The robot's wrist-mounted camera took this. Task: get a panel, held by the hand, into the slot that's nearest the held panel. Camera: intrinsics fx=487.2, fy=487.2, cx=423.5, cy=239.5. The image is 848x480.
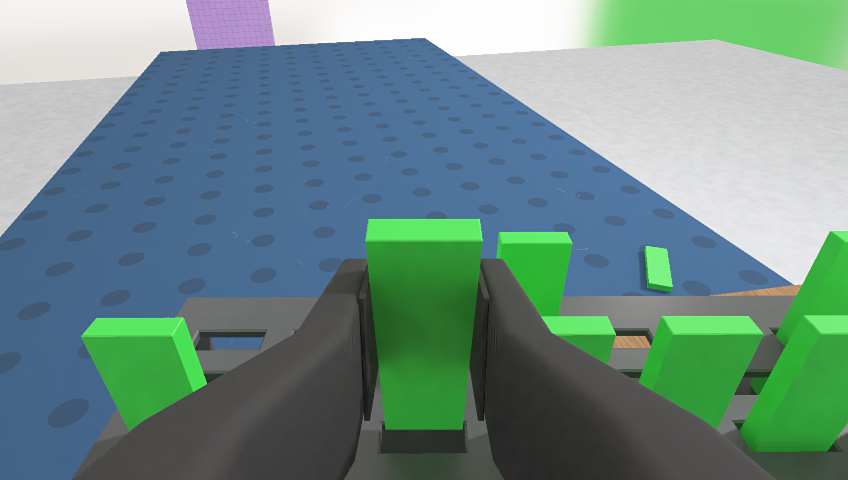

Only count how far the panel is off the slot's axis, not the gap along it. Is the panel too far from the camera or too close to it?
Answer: Too far from the camera, by 1 mm.

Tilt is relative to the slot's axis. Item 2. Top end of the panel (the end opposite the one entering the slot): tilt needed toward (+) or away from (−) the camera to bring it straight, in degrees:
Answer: -9°

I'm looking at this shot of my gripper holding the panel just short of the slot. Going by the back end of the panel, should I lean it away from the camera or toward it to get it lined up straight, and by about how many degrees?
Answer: Away from the camera, 9°
